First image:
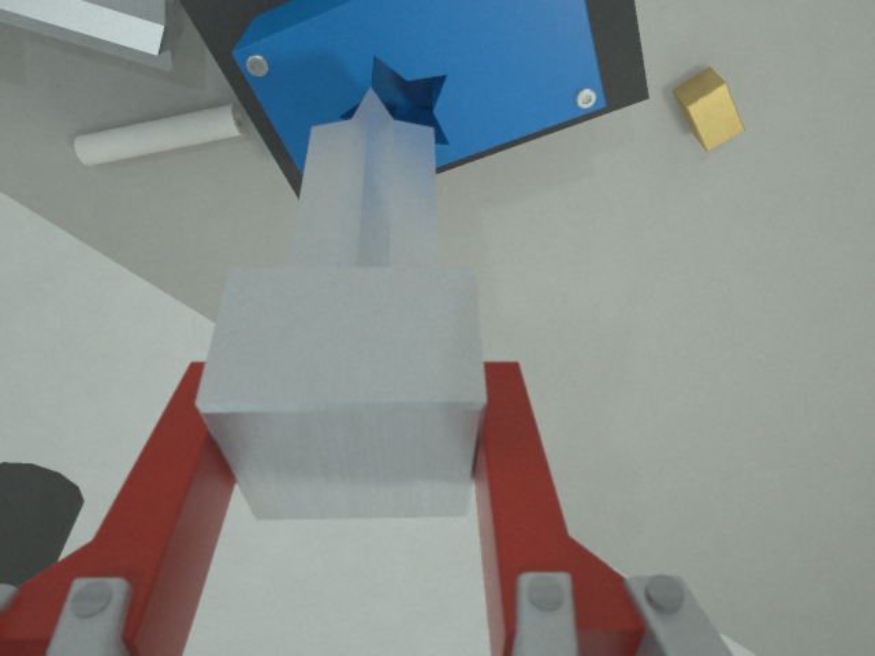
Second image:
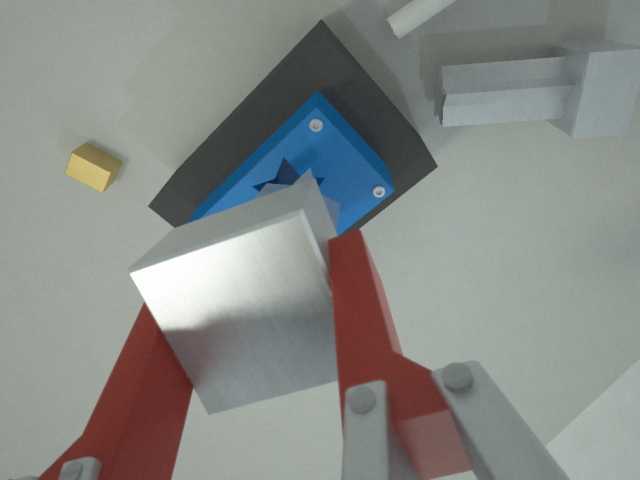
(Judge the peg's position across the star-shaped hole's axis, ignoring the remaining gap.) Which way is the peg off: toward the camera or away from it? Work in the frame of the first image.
Away from the camera, 1.1 mm.
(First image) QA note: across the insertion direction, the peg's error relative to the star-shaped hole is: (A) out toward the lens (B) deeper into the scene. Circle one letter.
B
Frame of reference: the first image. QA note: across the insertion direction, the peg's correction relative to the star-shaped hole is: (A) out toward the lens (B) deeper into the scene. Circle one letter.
A
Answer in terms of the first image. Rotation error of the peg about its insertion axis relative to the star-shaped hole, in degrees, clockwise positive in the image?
+22
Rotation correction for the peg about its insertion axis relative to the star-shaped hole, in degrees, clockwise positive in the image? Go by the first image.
-22
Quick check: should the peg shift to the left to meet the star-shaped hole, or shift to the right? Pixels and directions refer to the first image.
It should shift to the right.
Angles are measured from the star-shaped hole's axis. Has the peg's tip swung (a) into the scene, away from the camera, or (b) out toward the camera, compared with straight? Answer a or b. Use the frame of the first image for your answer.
b
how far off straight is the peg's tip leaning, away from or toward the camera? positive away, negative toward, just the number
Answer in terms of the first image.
-10°
